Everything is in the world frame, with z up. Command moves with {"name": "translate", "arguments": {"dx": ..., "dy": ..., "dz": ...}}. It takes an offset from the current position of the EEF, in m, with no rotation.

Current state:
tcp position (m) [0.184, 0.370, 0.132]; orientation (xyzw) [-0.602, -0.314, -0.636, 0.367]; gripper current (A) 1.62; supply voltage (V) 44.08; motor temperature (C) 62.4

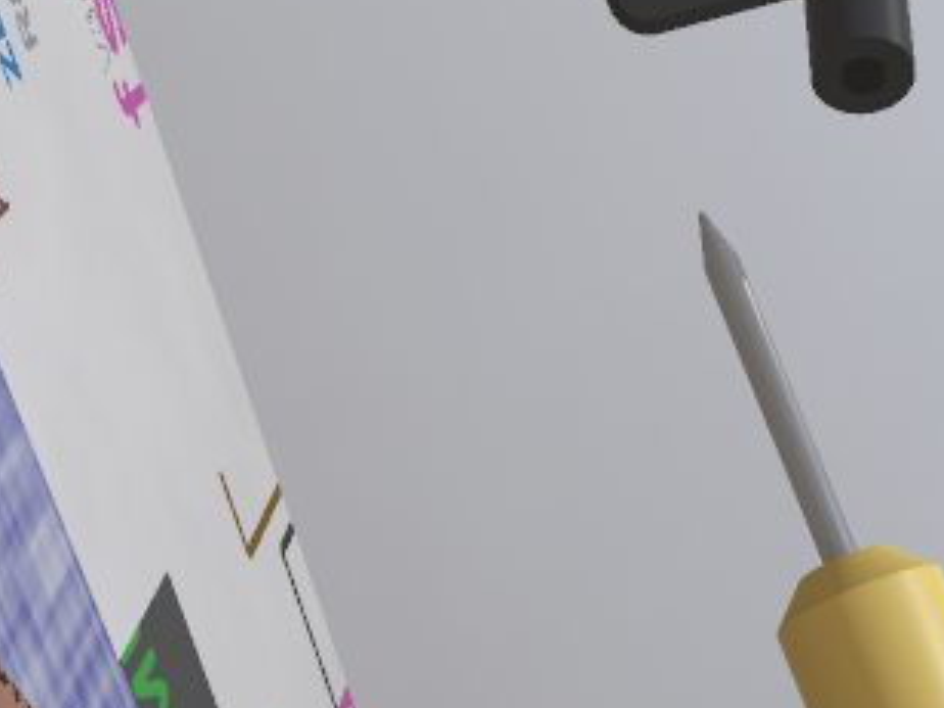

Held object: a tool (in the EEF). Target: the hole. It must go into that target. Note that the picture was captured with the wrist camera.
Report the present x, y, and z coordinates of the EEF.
[0.184, 0.370, 0.132]
